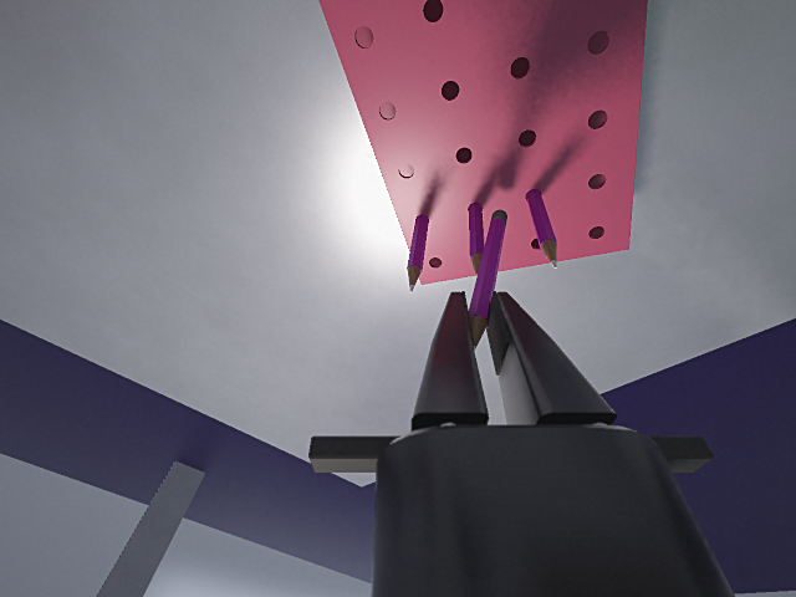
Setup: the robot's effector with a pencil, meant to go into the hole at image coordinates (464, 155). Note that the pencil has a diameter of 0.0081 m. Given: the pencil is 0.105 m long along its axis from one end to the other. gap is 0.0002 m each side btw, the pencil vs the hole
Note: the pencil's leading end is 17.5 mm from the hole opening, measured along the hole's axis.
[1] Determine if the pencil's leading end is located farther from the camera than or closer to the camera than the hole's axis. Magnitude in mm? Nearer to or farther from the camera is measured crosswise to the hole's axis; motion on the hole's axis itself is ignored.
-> farther, 29 mm
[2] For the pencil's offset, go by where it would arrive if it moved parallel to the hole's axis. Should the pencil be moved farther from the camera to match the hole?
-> No
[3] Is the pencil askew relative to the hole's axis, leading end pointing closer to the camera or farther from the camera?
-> farther
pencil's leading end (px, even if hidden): [499, 216]
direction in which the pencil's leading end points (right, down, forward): [0.29, -0.59, 0.75]
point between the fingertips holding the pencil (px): [475, 308]
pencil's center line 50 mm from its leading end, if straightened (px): [508, 273]
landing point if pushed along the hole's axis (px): [497, 200]
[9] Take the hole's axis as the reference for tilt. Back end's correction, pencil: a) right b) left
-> a
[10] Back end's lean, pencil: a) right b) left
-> b
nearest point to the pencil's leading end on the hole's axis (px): [464, 169]
